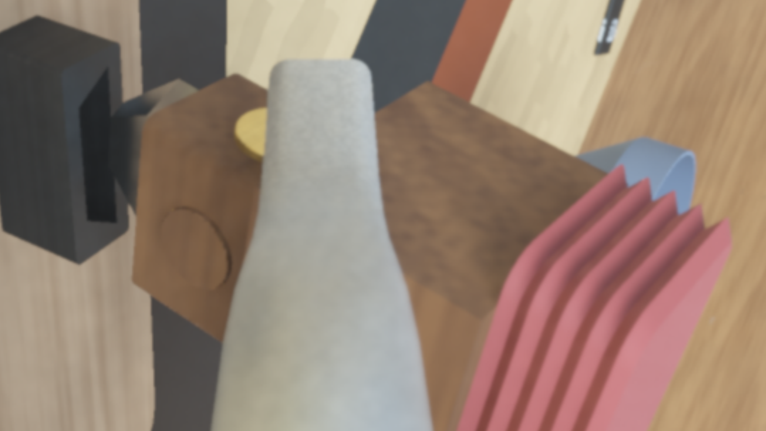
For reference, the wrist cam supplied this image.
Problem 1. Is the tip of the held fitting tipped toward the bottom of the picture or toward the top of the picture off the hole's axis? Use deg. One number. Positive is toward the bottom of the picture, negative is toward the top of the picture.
-9
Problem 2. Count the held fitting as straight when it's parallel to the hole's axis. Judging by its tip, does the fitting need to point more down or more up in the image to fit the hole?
down
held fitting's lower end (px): (116, 138)
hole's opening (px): (98, 157)
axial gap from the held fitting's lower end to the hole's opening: 1.5 mm
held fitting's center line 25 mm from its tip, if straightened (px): (312, 213)
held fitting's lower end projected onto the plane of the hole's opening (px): (105, 134)
